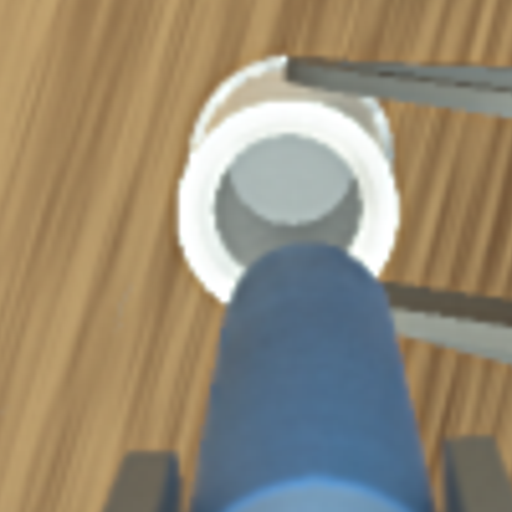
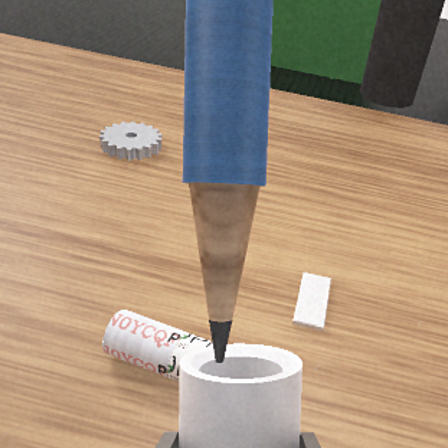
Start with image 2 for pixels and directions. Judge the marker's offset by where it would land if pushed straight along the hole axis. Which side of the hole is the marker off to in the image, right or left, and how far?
Left, 5.1 mm
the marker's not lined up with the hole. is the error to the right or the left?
to the left
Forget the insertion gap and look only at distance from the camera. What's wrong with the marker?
Too close to the camera.
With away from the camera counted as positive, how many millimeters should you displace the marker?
2.9 mm
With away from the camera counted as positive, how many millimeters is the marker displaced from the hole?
-2.9 mm
